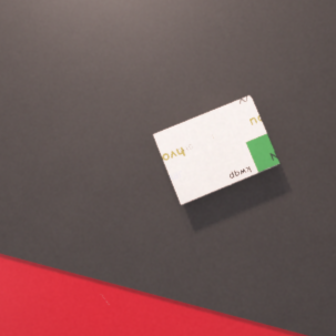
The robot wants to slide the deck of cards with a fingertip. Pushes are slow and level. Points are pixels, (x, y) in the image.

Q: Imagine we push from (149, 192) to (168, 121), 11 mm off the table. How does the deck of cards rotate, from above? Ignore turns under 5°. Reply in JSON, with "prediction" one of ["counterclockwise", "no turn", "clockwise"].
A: {"prediction": "clockwise"}

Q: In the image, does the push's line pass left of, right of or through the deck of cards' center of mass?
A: Left of it
